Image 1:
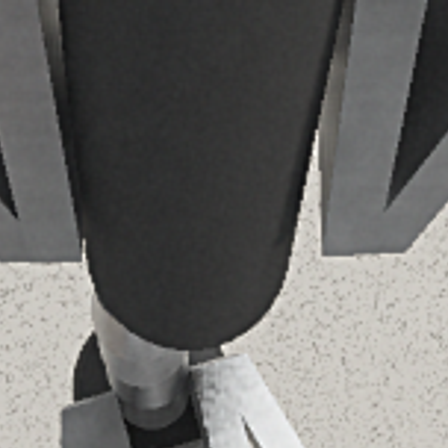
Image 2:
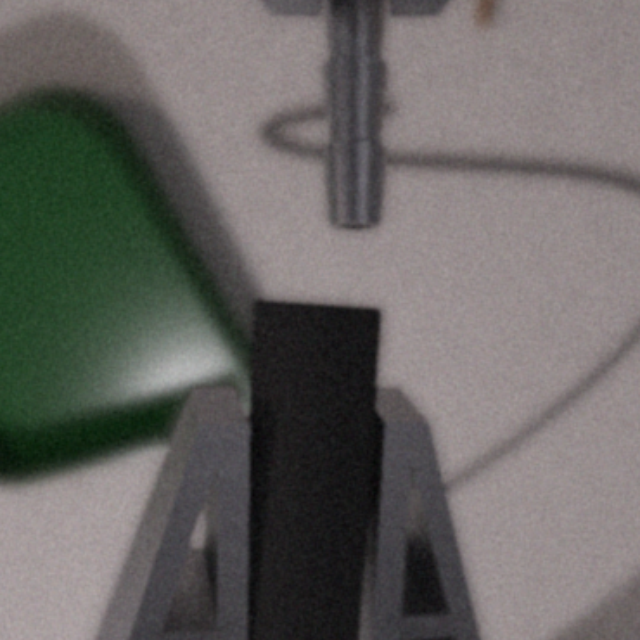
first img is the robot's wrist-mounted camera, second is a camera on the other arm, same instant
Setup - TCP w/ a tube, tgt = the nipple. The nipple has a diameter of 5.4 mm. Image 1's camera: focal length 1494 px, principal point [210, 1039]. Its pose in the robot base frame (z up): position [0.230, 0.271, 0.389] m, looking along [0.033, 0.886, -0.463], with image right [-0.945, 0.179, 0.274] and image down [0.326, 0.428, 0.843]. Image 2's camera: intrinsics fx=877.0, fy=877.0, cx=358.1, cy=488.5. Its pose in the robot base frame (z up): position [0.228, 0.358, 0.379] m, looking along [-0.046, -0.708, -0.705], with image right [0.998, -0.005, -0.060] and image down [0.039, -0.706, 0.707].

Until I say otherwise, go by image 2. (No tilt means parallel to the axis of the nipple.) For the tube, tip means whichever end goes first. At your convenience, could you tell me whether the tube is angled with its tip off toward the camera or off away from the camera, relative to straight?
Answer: Toward
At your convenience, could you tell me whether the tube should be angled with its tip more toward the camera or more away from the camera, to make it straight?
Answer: Away
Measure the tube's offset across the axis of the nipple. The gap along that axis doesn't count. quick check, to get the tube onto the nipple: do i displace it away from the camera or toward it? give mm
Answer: away from the camera, 1 mm
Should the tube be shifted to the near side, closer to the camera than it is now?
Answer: No
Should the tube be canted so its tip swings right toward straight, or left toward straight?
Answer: Left
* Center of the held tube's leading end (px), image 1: [187, 246]
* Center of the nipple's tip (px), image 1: [132, 281]
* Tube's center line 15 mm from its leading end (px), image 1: [195, 80]
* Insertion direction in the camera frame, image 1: [0.00, -0.19, 0.98]
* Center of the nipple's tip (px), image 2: [355, 226]
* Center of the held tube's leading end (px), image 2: [318, 302]
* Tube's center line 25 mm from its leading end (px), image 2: [301, 604]
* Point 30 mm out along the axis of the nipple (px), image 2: [355, 598]
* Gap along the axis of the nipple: 6 mm
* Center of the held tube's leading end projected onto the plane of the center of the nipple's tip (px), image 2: [317, 224]
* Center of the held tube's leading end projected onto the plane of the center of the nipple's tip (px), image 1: [189, 283]
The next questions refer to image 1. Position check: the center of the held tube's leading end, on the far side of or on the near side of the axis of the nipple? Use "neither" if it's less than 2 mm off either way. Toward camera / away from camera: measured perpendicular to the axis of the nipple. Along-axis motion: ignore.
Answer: neither
